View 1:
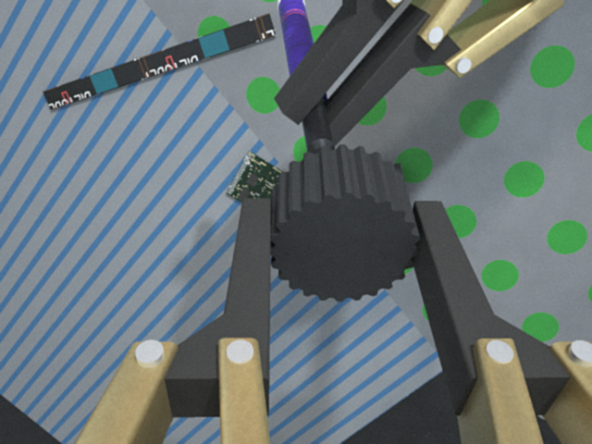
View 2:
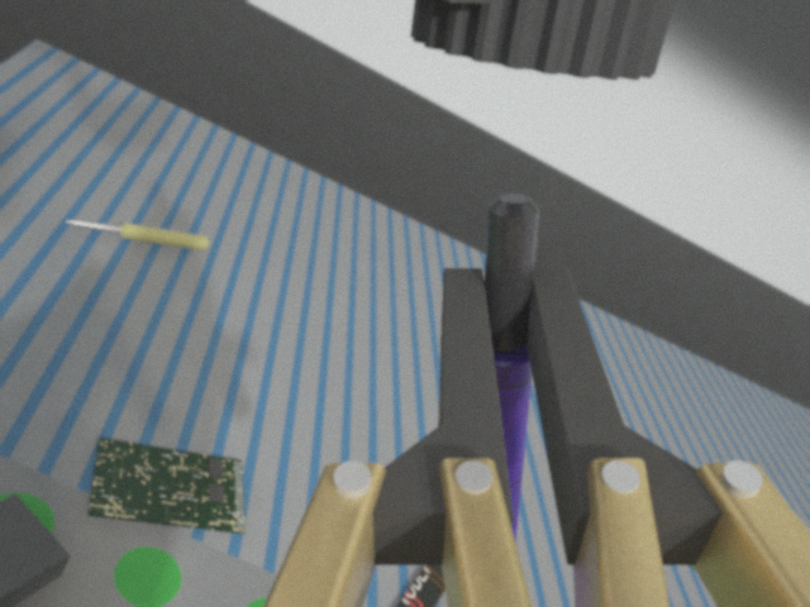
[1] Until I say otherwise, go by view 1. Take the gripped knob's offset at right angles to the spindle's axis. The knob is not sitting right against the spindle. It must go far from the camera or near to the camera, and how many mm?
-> Far from the camera, by 2 mm.
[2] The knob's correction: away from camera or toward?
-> Away from the camera.
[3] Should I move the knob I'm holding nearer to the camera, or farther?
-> I should move it farther.
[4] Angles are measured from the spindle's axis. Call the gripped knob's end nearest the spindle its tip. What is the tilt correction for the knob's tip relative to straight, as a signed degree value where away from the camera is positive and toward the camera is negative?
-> -5.8°
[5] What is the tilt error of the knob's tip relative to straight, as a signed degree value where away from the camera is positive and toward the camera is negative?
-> +5.8°
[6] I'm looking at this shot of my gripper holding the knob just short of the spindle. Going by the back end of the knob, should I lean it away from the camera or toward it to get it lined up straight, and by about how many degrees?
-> Away from the camera, 5.8°
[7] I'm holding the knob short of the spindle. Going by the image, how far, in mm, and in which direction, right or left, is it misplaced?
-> 2 mm, right
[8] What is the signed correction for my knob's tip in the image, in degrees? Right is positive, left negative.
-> -4.1°
